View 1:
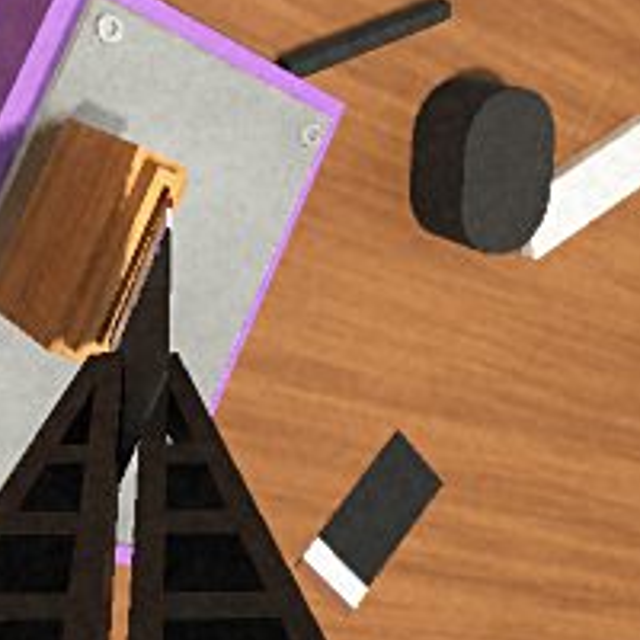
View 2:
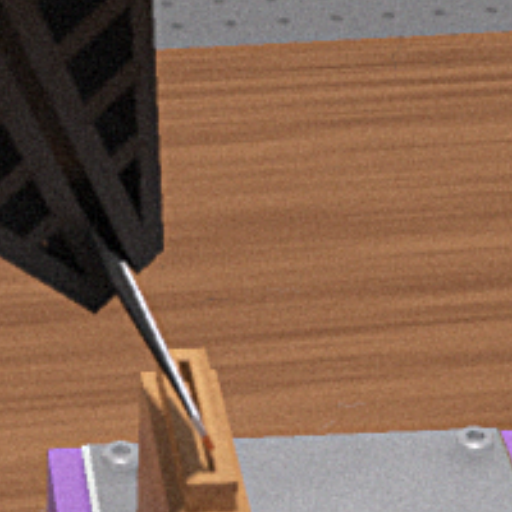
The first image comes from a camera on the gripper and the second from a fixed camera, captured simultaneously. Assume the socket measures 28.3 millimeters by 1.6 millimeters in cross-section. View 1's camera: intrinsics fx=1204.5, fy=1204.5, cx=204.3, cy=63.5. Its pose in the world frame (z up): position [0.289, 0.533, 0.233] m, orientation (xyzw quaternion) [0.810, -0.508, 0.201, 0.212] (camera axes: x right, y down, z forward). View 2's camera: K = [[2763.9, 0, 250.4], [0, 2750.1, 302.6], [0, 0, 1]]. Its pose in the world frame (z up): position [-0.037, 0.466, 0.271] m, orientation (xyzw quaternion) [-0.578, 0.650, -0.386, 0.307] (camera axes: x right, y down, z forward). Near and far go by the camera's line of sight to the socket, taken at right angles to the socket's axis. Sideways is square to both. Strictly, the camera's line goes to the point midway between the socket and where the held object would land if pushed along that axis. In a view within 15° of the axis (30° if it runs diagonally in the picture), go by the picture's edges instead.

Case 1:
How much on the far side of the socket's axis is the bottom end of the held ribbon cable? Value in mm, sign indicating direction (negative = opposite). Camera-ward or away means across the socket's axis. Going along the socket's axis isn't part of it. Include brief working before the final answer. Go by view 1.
View 1: leading end at (140, 268), socket at (133, 265)
View 2: leading end at (174, 371), socket at (196, 413)
Let g be the gap along the axis, d the offset away from view 1's camera, and s the offset downward in view 1
s ≈ -0.1 mm
In view 1 it looks 1.2 mm out along the axis: 0.57 g + 0.82 d = 1.2
In view 2 it looks 5.6 mm out along the axis: 0.84 g + 0.02 d - 0.55 s = 5.6
Solving: g = 6.7 mm, d = -3.2 mm
Answer: -3.2
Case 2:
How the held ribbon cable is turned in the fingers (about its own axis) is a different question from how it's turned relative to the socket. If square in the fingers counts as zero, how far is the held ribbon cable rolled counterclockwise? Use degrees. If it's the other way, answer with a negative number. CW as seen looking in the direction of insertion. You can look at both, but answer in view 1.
-20
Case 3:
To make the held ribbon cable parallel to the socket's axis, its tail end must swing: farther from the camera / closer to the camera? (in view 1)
farther
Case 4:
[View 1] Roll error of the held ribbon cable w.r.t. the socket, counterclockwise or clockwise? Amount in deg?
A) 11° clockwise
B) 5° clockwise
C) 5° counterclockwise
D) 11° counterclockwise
D
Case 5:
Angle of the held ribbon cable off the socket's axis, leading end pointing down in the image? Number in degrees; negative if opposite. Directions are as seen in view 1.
-27
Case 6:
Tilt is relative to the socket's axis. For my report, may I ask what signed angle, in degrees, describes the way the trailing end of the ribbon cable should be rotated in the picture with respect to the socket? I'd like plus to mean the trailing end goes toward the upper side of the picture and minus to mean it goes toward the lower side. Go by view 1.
+27°
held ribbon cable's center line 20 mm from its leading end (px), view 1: (136, 338)
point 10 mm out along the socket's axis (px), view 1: (164, 282)
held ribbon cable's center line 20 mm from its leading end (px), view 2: (132, 299)
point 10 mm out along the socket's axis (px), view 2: (198, 351)
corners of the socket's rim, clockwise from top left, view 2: (177, 359), (189, 358), (215, 471), (203, 471)
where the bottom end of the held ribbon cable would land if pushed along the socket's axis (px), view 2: (173, 412)
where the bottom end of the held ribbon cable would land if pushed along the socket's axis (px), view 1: (120, 256)
